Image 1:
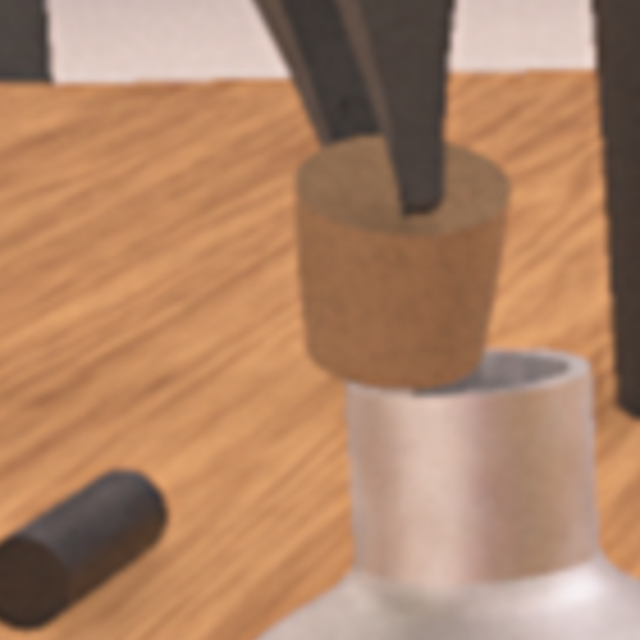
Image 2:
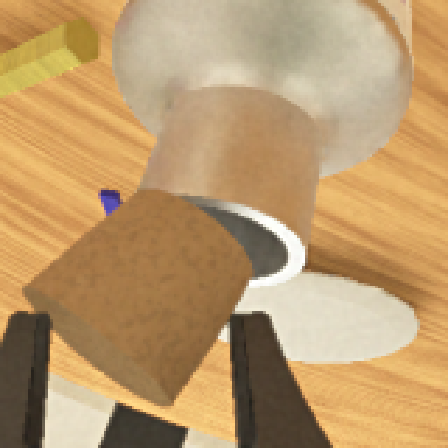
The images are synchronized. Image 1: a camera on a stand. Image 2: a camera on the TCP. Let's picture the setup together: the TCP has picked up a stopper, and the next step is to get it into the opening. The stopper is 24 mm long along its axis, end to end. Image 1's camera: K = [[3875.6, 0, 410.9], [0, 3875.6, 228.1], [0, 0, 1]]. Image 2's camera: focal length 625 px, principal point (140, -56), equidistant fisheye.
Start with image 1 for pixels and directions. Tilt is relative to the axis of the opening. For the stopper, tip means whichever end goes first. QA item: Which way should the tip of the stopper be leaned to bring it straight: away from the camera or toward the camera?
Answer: The tip should be leaned 19° toward the camera.
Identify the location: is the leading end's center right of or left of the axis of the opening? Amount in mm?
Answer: 9.2 mm left
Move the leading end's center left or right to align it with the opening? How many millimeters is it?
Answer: 9.2 mm right
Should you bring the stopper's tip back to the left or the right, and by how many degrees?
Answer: The right, 5°
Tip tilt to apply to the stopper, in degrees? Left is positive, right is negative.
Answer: -5°
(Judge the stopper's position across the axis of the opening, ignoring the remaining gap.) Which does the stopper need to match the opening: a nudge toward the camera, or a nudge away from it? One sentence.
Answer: It needs a nudge away from the camera.
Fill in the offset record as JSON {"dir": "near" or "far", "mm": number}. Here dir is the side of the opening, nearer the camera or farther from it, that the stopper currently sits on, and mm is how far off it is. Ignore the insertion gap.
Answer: {"dir": "near", "mm": 5.5}
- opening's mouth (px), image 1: (466, 372)
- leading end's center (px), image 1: (394, 345)
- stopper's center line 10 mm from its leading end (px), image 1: (398, 277)
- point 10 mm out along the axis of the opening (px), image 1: (462, 297)
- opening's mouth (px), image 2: (213, 246)
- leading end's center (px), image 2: (190, 240)
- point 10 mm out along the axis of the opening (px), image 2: (198, 295)
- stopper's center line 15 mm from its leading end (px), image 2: (131, 309)
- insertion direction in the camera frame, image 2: [0.31, -0.56, 0.77]
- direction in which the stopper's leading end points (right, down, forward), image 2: [0.62, -0.48, 0.62]
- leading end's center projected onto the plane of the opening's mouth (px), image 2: (198, 214)
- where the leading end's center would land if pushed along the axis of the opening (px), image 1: (397, 384)
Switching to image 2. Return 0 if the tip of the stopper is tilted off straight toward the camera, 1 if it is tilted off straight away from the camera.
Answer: 0
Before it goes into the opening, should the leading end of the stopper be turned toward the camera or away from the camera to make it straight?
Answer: away
